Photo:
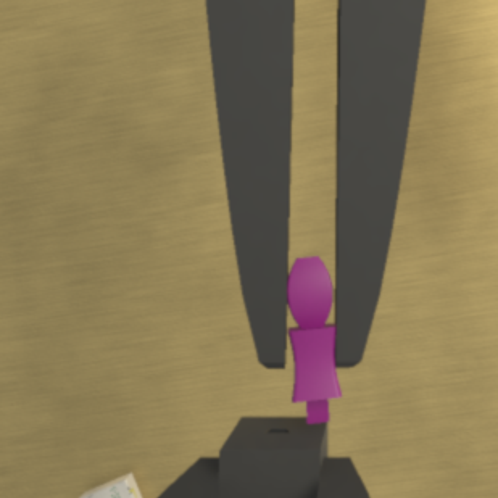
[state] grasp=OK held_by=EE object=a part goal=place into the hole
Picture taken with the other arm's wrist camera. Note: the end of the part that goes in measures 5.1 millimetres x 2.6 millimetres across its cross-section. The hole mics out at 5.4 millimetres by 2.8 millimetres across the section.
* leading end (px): x=318, y=421
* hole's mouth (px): x=278, y=430
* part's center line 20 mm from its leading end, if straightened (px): x=319, y=330
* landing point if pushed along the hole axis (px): x=318, y=429
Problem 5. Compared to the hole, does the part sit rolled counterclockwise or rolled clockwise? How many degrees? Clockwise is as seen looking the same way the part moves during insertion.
Can't tell exactly from this view: probably between 9° clockwise and 25° counterclockwise. I'd look again from closer, or from another side.
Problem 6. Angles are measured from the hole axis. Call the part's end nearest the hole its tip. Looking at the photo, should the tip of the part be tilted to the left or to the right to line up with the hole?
To the left.
